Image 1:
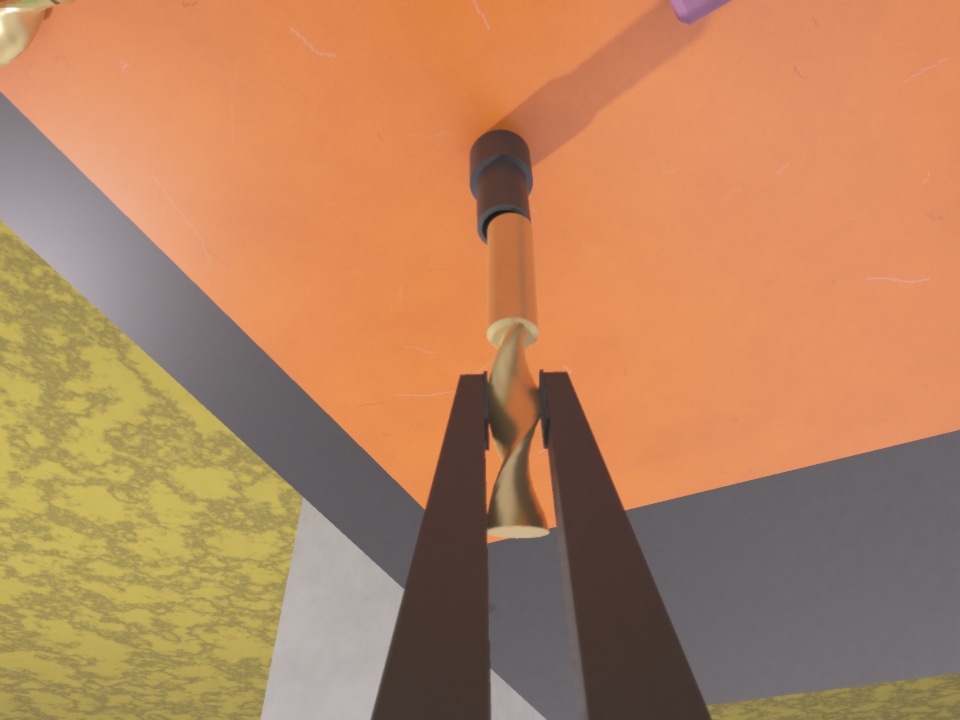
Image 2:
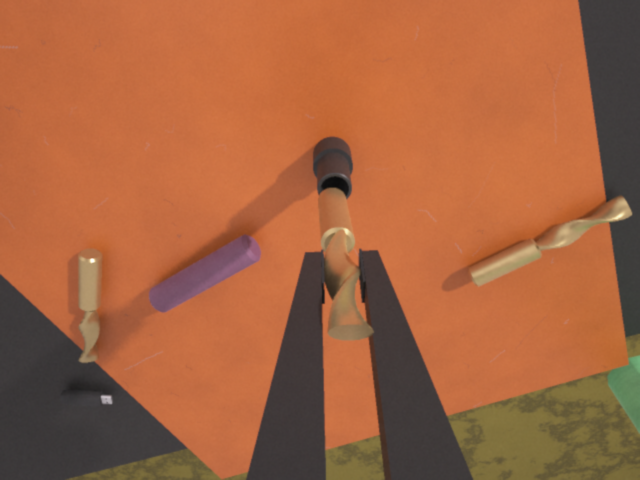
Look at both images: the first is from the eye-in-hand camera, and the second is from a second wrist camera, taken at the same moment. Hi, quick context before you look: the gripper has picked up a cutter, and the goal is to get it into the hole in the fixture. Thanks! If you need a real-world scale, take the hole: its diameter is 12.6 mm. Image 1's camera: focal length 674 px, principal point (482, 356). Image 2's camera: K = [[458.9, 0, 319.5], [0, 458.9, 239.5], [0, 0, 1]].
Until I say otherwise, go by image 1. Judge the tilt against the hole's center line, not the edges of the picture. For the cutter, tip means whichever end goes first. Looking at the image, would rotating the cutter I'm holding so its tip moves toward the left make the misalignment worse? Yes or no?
No

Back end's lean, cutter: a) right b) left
b

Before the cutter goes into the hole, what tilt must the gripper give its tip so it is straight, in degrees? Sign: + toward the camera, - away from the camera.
-5°

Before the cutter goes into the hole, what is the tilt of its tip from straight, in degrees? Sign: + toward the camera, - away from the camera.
+5°

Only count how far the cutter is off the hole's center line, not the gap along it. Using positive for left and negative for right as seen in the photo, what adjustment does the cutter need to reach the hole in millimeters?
+1.6 mm

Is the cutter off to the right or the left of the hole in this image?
The right

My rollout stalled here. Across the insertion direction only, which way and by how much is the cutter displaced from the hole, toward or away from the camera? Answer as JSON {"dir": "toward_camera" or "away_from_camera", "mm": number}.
{"dir": "toward_camera", "mm": 3.0}
